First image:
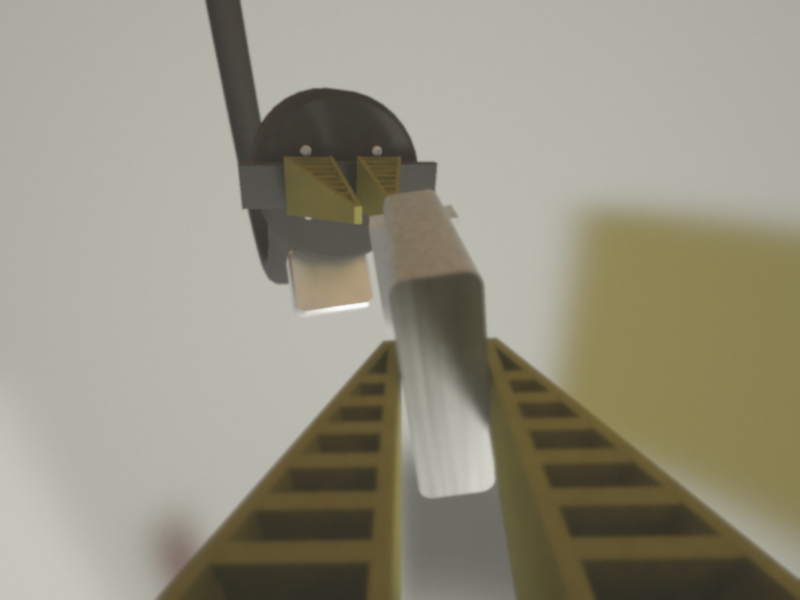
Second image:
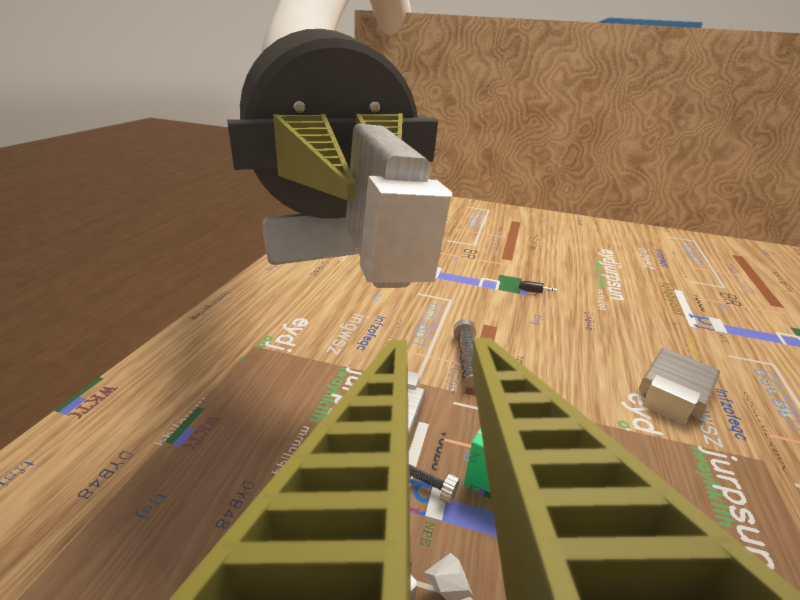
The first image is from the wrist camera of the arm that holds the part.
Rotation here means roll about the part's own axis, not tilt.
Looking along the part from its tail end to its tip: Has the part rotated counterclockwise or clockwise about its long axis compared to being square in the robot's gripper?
counterclockwise

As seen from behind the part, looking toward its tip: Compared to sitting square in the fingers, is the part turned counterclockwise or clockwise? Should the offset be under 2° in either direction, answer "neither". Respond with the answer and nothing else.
counterclockwise

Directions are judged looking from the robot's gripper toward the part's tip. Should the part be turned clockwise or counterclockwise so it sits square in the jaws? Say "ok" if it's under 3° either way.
clockwise
